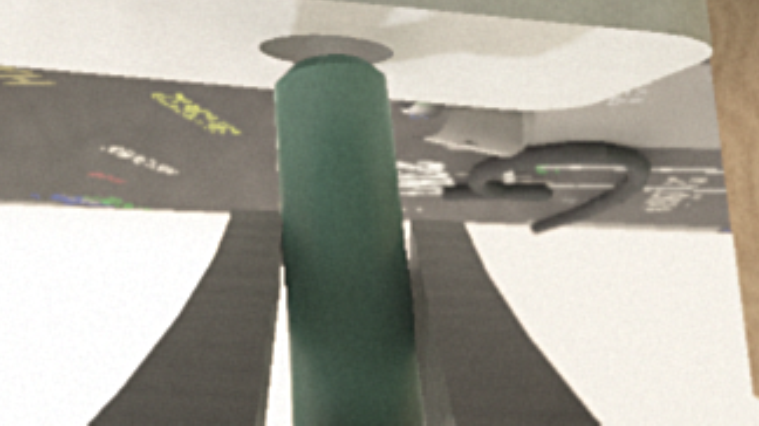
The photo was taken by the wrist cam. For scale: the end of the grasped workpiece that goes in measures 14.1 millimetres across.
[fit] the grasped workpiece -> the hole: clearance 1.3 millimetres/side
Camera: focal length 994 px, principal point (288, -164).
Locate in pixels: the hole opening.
(325, 51)
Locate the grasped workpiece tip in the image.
(329, 69)
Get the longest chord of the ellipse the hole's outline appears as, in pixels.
135
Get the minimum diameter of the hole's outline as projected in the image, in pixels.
31
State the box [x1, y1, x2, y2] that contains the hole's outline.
[258, 34, 393, 66]
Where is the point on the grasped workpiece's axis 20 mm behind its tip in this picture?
(343, 237)
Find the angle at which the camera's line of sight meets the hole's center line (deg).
77
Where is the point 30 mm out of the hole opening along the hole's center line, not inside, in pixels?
(315, 320)
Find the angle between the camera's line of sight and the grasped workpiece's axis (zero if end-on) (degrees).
69
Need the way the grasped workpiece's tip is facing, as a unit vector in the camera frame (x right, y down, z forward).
[-0.06, -0.83, 0.56]
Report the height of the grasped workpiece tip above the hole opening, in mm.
1.8
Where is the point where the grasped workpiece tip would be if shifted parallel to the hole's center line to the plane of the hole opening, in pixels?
(329, 55)
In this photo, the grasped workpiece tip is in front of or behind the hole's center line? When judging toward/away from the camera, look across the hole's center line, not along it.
behind
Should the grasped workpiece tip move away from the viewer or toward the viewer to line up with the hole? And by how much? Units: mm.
2.2 mm toward
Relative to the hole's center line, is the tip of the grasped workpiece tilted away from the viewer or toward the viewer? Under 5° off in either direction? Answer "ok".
away
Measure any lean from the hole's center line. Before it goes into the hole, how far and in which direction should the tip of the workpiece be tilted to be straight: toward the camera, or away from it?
9° toward the camera
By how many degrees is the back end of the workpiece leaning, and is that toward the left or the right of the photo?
7°, toward the right.
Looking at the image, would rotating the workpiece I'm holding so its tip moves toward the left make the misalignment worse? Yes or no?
Yes
